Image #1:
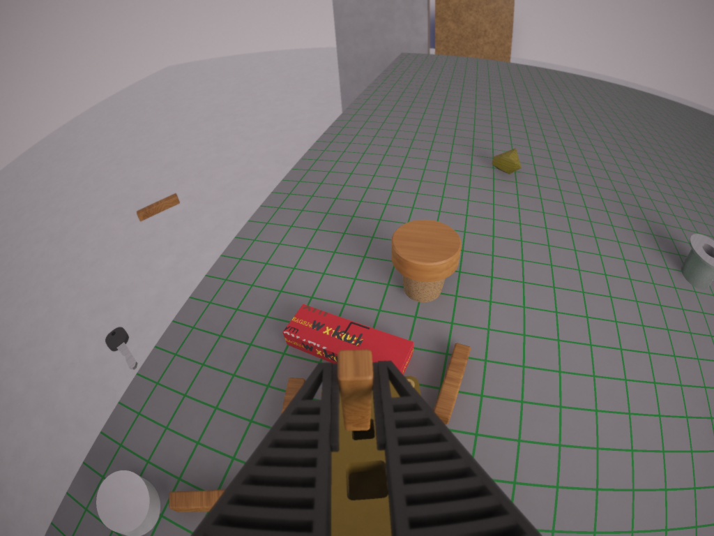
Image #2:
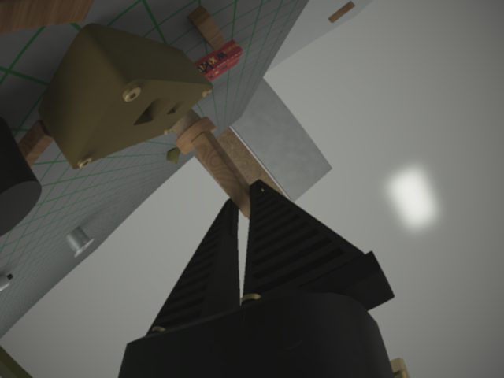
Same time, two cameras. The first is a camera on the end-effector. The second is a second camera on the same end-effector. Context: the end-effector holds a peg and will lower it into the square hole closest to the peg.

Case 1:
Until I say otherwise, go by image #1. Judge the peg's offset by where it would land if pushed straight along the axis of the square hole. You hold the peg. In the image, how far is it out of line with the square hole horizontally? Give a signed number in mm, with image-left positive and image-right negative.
+1.9 mm
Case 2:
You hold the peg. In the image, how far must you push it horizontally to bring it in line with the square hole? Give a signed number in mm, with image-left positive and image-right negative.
-1.9 mm
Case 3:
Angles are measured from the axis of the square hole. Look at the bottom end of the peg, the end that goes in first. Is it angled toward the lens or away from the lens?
away
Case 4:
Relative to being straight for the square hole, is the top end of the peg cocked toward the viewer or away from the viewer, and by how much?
Toward the viewer, 4°
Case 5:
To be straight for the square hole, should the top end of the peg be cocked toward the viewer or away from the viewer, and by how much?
Away from the viewer, 4°
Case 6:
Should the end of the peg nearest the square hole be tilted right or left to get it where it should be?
right
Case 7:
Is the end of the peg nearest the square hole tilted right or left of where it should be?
left
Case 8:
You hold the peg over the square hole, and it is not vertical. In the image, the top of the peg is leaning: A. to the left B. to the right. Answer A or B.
B
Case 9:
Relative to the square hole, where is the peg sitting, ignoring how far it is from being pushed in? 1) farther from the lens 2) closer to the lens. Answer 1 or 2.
2
